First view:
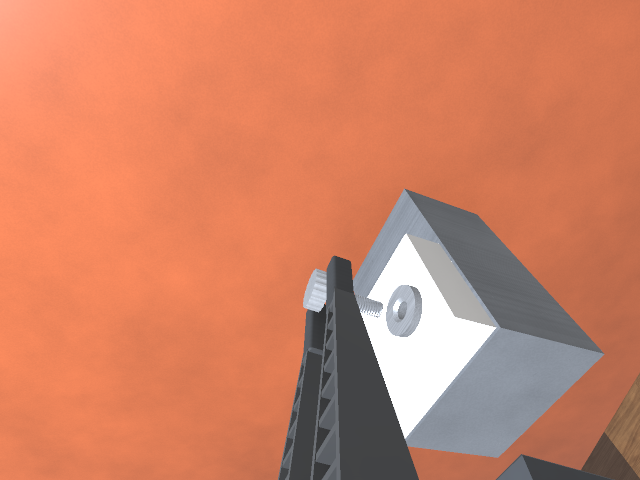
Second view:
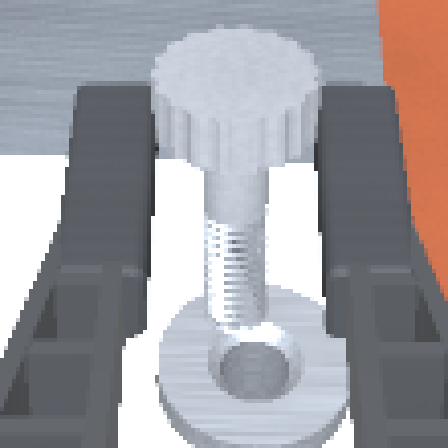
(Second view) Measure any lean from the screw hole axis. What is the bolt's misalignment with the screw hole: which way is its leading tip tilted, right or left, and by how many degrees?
Right, 3 degrees
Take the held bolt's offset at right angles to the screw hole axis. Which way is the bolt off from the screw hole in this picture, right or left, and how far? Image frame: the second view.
Left, 2.2 mm
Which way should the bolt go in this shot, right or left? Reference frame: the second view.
It should go right.
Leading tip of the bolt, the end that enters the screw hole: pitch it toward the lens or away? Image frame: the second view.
Away
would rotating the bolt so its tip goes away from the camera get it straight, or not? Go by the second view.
yes
